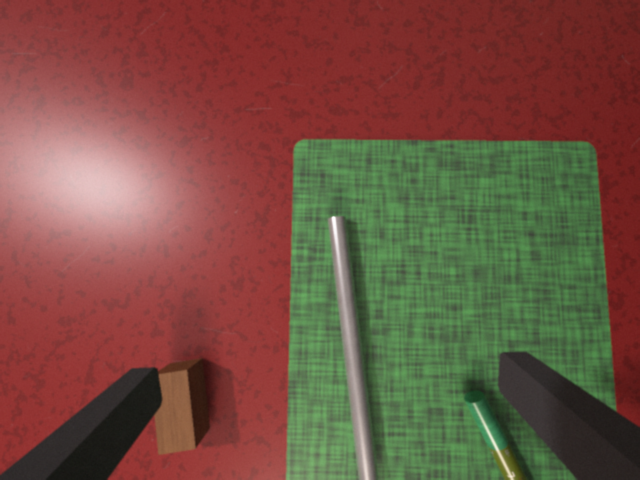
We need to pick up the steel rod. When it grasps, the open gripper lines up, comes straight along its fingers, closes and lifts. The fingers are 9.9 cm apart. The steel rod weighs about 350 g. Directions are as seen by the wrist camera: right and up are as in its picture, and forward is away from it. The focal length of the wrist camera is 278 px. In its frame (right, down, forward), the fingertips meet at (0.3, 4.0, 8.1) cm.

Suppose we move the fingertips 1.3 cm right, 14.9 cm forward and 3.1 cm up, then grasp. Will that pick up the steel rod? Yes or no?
No

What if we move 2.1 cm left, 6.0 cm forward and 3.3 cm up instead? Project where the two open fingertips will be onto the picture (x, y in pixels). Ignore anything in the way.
(187, 257) and (381, 248)

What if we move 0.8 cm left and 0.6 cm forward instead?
(145, 374) and (461, 361)

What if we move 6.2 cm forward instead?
(228, 322) and (421, 313)
